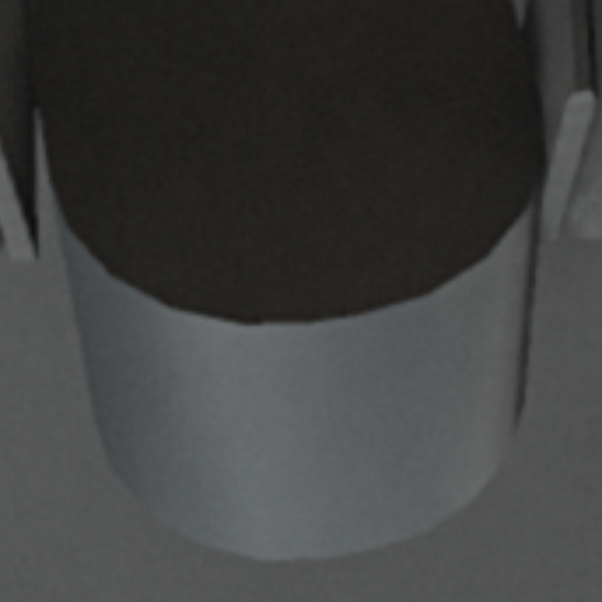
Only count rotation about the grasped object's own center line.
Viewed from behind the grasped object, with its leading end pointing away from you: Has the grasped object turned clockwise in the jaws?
no
